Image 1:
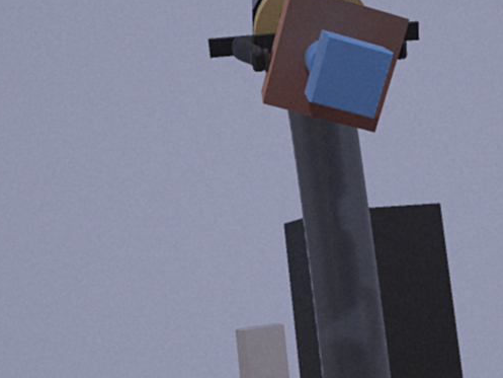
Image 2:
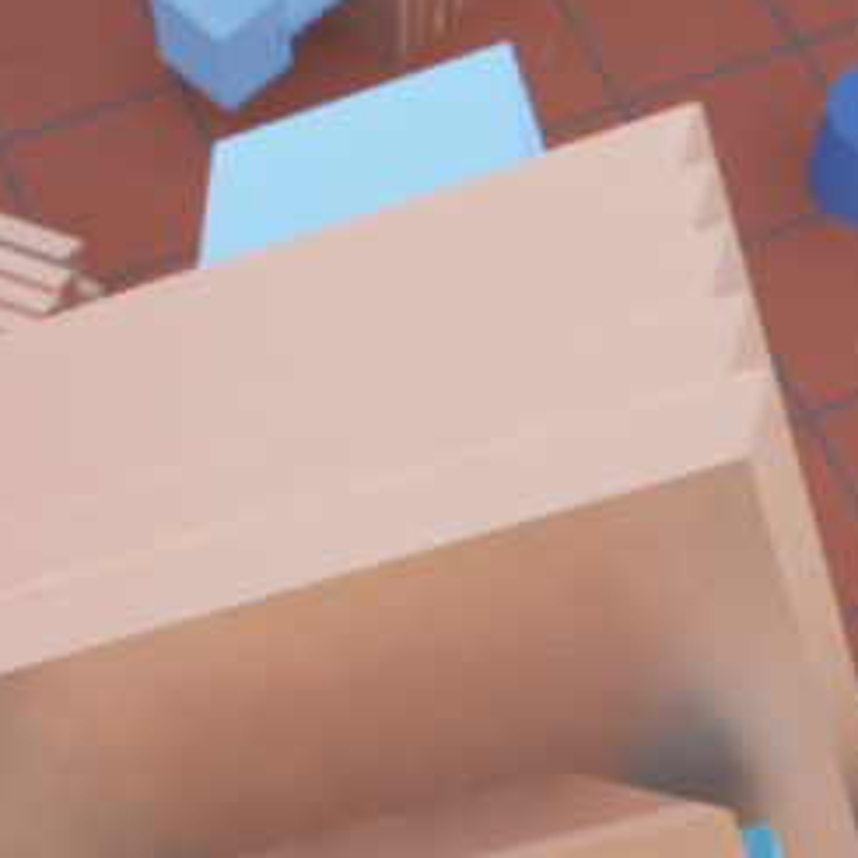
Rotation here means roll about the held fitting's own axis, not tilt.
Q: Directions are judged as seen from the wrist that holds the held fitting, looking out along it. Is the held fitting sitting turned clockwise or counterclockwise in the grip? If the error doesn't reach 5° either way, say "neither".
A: counterclockwise

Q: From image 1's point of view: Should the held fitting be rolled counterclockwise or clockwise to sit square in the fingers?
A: counterclockwise
